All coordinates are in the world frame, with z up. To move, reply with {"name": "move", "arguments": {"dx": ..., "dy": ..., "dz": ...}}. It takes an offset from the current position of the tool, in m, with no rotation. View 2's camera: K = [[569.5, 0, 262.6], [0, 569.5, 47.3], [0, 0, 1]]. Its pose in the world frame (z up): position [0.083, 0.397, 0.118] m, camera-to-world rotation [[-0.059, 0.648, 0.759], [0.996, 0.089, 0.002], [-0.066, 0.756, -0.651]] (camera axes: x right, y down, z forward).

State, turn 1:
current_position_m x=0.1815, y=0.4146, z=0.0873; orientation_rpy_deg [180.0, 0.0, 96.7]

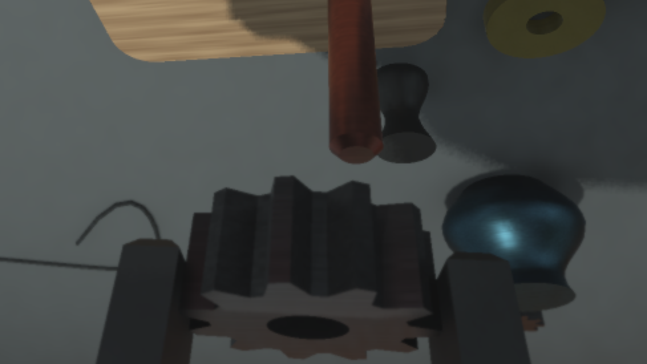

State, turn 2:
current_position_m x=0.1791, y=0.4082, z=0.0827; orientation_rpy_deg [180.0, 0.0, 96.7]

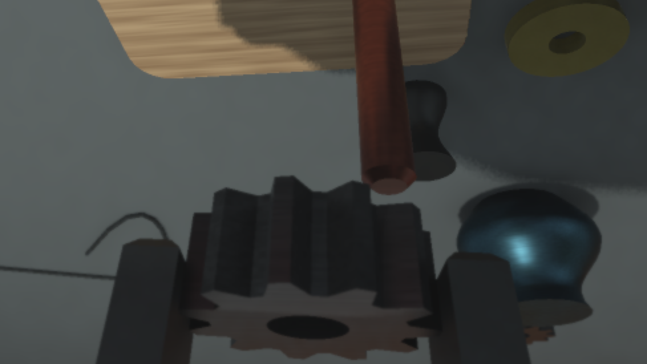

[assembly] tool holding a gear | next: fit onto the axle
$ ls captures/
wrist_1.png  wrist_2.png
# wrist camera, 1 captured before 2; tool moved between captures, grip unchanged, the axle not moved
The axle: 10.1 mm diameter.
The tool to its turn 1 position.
{"name": "move", "arguments": {"dx": 0.0024, "dy": 0.0064, "dz": 0.0046}}

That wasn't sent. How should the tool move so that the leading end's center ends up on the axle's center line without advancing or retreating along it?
{"name": "move", "arguments": {"dx": -0.0017, "dy": 0.0145, "dz": 0.0000}}

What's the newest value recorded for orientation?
[180.0, 0.0, 96.7]
